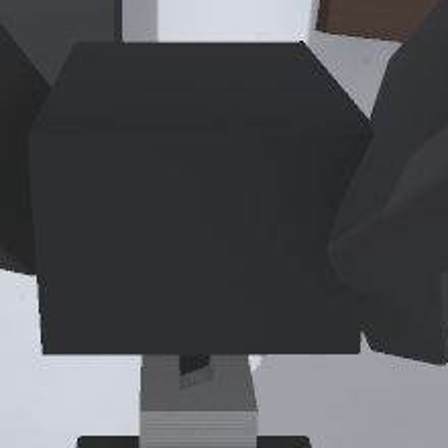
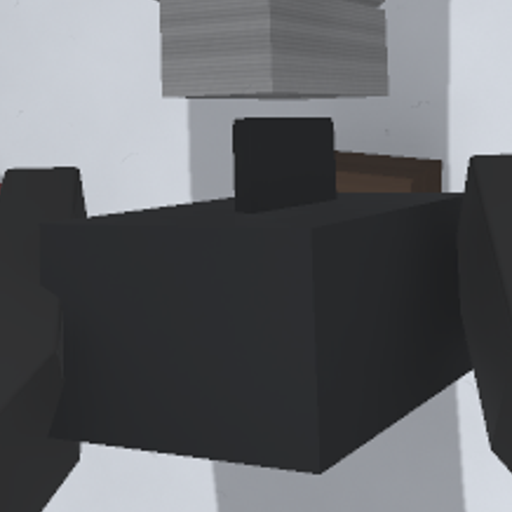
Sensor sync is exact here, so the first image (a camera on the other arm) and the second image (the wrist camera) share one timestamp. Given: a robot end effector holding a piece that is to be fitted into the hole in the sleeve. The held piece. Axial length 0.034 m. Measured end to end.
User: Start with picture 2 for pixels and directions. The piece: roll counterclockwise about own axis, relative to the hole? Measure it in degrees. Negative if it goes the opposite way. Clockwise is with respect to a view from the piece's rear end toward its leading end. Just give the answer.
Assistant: 0
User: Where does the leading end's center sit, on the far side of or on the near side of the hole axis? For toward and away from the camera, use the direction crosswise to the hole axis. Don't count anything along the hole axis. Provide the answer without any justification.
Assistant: near side
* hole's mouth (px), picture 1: [194, 346]
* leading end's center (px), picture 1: [192, 335]
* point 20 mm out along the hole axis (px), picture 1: [196, 205]
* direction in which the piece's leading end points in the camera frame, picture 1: [0.00, 0.89, 0.45]
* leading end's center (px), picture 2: [280, 117]
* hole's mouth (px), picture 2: [285, 96]
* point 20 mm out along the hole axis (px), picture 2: [290, 256]
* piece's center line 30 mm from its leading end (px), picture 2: [289, 363]
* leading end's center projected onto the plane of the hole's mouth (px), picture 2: [279, 96]
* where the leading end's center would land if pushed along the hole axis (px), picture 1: [191, 353]
